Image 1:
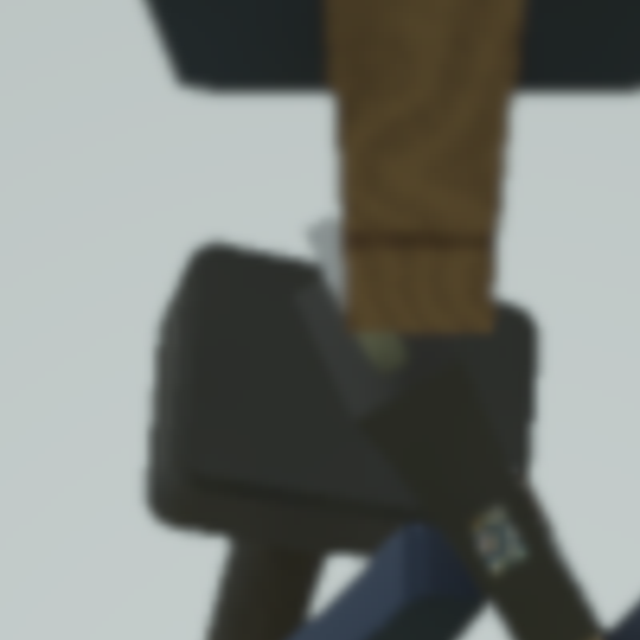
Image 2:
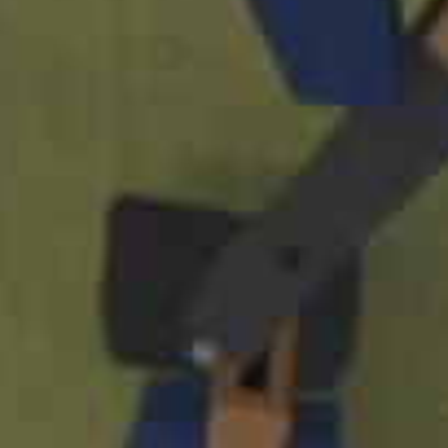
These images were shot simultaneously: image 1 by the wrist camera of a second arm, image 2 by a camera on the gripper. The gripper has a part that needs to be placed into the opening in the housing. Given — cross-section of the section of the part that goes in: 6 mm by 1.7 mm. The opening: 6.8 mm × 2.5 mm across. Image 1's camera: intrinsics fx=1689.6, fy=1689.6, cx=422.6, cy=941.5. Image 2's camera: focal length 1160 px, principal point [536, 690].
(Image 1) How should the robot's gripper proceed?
Swing the part's back end 18° to the left, pivoting on its tip. Roll it 24° anticlockwise, as seen from its back end. Move the part 4.0 mm to the right. Then slide it straight in.
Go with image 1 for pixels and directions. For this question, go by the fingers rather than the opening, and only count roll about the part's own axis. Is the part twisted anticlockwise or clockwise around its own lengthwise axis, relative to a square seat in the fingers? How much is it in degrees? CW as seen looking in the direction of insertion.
clockwise, 24°
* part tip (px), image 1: [337, 262]
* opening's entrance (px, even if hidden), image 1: [419, 233]
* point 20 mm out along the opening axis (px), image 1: [416, 442]
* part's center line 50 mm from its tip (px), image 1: [560, 634]
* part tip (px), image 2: [210, 337]
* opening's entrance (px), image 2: [255, 356]
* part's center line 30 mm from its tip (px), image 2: [369, 158]
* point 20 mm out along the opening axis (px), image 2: [275, 232]
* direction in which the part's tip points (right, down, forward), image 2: [-0.58, 0.16, 0.80]
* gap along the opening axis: 2.8 mm
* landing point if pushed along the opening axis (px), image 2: [209, 352]
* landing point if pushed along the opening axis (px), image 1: [335, 228]
